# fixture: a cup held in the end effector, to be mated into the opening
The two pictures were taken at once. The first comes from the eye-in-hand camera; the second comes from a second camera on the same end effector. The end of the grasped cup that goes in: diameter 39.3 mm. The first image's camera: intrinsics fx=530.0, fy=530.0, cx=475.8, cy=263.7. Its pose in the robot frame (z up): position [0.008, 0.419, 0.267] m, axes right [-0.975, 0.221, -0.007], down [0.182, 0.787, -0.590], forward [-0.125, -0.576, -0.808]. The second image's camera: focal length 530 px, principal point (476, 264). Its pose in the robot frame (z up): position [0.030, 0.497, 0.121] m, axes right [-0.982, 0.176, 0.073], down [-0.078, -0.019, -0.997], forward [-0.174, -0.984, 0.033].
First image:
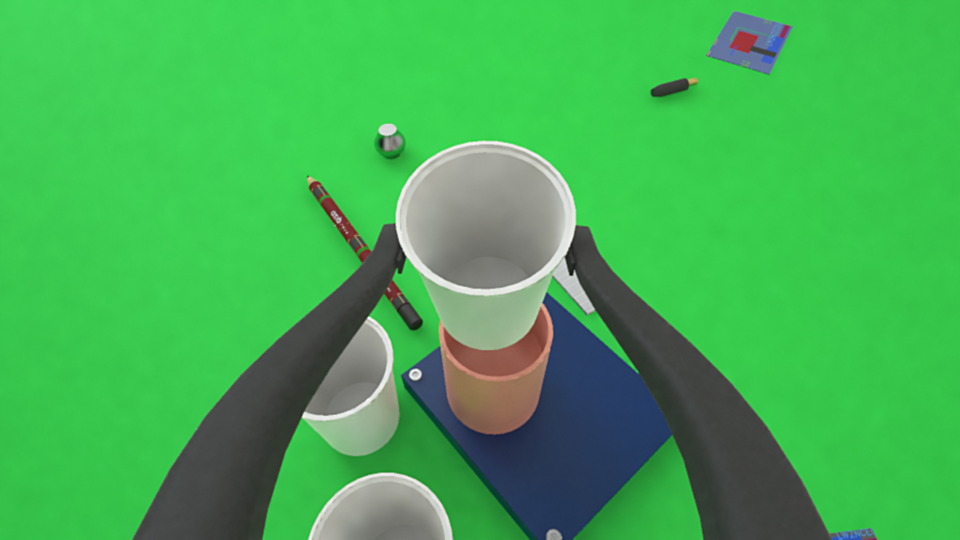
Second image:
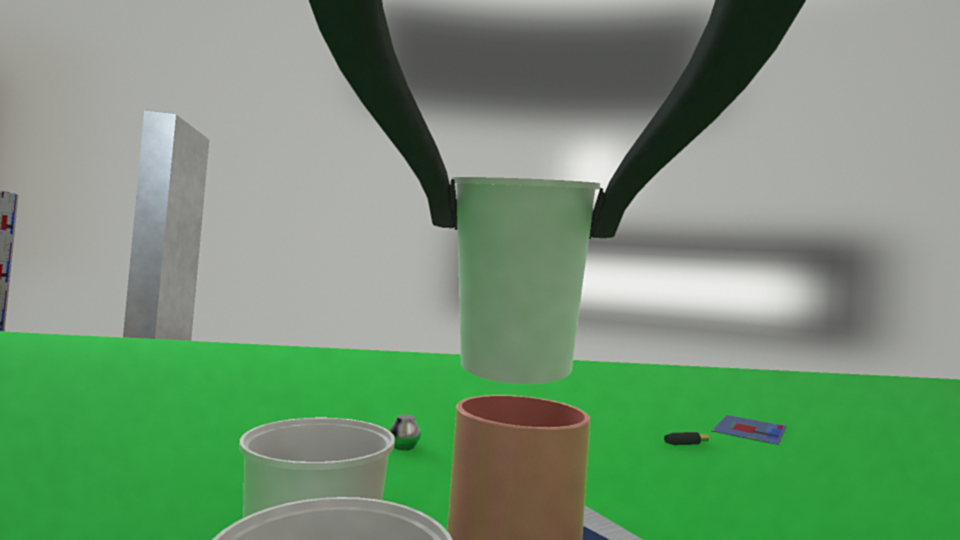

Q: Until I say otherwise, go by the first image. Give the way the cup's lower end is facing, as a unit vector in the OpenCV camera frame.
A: [0.03, 0.44, 0.90]
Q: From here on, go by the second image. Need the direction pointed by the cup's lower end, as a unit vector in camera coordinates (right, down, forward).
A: [-0.04, 0.99, 0.14]
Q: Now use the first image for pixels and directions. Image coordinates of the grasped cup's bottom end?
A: (487, 301)
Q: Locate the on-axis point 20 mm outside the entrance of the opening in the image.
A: (497, 301)
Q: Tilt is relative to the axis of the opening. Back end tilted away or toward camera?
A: toward
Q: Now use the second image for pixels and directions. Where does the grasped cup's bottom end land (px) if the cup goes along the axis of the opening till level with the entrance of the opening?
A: (512, 406)
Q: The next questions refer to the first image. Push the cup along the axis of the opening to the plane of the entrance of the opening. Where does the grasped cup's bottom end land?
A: (487, 320)
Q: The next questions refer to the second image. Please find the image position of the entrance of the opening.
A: (522, 409)
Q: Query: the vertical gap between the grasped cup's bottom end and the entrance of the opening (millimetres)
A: 15.1
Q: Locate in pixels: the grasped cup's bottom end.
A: (515, 364)
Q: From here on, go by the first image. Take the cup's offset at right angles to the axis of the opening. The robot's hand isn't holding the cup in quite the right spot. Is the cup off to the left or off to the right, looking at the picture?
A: It's off to the left.
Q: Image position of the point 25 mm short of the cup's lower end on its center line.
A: (487, 273)
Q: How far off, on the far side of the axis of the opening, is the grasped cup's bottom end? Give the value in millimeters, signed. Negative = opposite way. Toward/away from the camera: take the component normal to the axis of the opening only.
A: 3.1
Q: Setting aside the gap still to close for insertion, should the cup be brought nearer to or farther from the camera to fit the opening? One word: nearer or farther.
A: nearer
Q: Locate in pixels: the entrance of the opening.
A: (495, 327)
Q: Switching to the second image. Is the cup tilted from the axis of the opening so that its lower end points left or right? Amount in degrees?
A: 0.9° right
